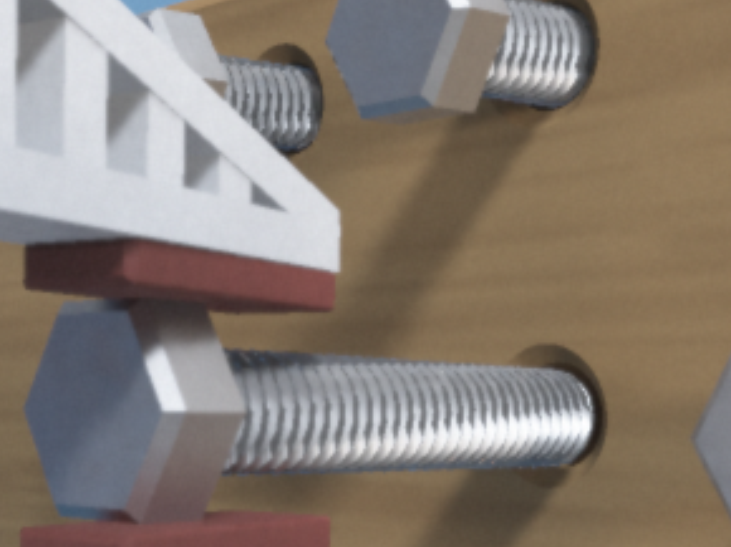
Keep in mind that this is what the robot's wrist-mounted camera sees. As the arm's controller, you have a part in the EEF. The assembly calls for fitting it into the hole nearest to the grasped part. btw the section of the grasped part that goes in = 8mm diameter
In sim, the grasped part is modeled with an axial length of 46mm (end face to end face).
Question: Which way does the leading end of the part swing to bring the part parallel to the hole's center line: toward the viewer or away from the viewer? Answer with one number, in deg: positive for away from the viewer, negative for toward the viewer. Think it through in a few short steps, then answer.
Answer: If it were straight, the part would be seen about 38° from end-on
It's seen about 34° from end-on
Its back end leans 38 - 34 = 4° toward the viewer, so its leading end points away from the viewer
Answer: -4
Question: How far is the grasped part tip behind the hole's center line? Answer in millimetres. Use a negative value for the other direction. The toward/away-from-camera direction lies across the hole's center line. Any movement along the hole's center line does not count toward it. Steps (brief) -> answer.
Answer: Leading end at (554,417), hole at (547,416)
Gap along the axis ≈ 0.5 mm
Pushed straight in, it lands at (557,417)
Its miss has a component of 10.4 px toward the viewer
Scale that way ≈ 9.79 px/mm
Offset = 10.4 / 9.79 = 1.1 mm
Answer: -1.1
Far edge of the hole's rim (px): (506,420)
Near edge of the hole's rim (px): (590,411)
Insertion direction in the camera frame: [0.70, -0.07, 0.72]
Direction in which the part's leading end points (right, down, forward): [0.65, 0.00, 0.76]
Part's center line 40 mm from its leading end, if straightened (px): (152,458)
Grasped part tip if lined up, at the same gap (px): (543,416)
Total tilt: 5°
